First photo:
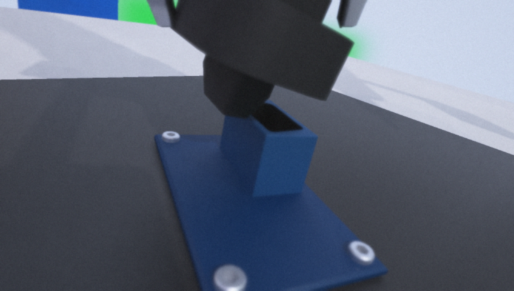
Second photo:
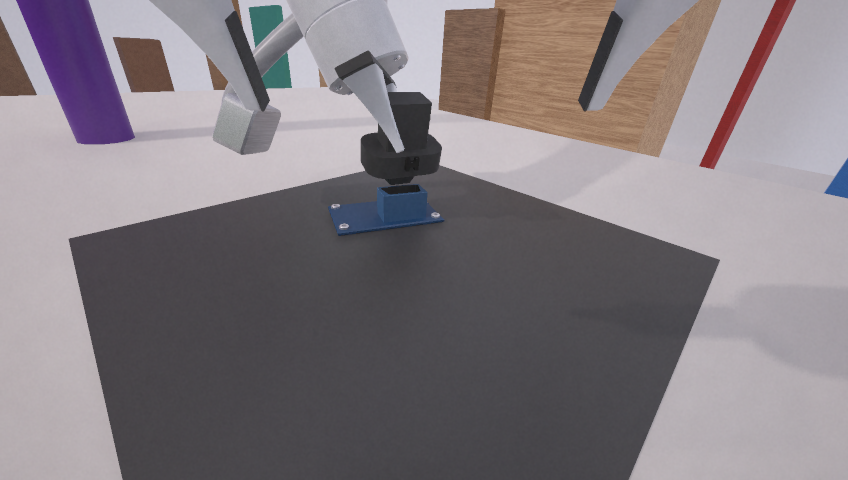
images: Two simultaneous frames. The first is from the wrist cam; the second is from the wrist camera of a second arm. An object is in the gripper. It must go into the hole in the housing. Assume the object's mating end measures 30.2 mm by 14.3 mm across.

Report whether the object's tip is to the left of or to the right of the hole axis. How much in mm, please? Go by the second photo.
left, 2.8 mm
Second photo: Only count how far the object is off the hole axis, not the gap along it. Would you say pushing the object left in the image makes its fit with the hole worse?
Yes
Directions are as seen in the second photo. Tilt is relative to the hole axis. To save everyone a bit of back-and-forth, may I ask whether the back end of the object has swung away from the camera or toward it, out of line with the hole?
Toward
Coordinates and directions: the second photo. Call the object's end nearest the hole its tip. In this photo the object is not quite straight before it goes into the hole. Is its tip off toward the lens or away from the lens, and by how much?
Away from the lens, 12°
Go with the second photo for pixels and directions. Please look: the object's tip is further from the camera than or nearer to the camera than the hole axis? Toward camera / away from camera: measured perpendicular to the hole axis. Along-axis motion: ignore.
further
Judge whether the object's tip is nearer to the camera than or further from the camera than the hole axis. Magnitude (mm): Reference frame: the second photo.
further, 15.5 mm
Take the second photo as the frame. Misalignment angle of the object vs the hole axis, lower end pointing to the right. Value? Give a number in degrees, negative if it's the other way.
-3
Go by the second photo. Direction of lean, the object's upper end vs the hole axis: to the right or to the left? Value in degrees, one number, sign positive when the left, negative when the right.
-3
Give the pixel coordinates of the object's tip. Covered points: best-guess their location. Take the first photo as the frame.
(225, 106)
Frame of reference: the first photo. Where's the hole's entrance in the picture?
(269, 114)
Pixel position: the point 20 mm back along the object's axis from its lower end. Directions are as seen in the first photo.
(248, 47)
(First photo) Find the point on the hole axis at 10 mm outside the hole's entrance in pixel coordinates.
(275, 86)
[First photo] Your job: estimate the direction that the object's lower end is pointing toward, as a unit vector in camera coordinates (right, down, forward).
[-0.38, 0.87, 0.31]
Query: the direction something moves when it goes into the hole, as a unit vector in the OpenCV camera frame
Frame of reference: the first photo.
[-0.19, 0.90, 0.40]
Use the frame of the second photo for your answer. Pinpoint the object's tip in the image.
(398, 180)
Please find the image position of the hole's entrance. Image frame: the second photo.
(402, 189)
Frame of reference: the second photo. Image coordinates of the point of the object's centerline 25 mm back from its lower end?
(401, 152)
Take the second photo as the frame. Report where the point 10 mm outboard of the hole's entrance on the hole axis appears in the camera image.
(402, 176)
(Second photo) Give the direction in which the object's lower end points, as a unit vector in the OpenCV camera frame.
[-0.12, 0.75, 0.65]
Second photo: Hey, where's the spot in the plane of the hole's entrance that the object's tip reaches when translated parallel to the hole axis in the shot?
(398, 182)
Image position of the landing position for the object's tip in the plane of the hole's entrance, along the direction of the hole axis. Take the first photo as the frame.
(224, 110)
